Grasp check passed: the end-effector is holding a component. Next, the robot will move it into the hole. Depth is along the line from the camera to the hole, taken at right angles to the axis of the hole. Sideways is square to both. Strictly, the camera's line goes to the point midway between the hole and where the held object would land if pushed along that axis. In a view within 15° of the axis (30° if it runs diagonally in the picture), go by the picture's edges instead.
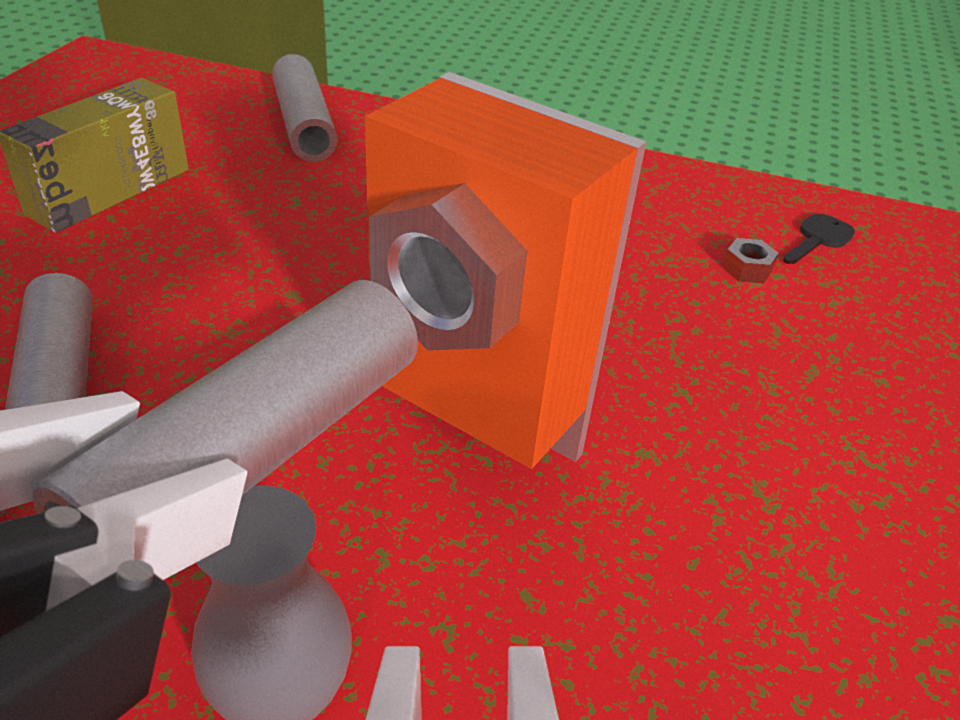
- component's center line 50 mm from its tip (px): (212, 442)
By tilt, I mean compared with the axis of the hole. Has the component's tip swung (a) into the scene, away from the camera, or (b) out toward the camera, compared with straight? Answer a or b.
a
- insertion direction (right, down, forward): [0.57, -0.51, 0.64]
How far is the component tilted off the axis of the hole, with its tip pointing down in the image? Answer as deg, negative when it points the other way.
1
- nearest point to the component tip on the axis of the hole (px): (366, 329)
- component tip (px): (378, 325)
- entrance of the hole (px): (429, 282)
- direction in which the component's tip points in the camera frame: [0.56, -0.48, 0.67]
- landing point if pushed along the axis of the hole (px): (441, 277)
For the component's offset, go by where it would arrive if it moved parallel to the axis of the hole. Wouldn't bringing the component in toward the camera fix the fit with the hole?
No
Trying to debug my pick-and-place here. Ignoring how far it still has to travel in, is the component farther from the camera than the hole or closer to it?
Closer
